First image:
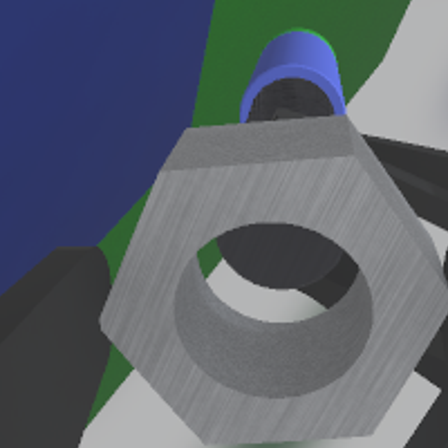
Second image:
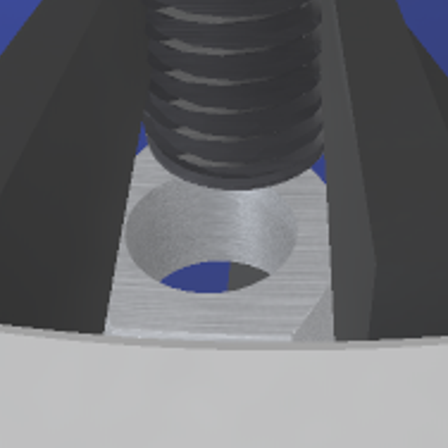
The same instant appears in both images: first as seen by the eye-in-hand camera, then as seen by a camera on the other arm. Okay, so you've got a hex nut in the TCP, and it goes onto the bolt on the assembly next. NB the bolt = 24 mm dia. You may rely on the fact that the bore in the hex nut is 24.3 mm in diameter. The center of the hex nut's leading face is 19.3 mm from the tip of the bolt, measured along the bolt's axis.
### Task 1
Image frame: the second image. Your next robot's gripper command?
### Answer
Move the hex nut 4.3 mm right and 1.9 mm closer to the camera. Then guide it straight on.
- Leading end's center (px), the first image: x=279, y=249
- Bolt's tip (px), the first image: x=280, y=230
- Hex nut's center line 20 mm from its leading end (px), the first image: x=273, y=314
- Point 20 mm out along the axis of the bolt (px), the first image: x=275, y=280
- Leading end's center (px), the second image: x=210, y=228
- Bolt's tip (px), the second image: x=238, y=132
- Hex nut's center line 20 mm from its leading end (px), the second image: x=218, y=314
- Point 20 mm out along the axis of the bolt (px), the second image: x=242, y=240
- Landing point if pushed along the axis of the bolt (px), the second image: x=203, y=124
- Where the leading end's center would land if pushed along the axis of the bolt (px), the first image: x=283, y=204
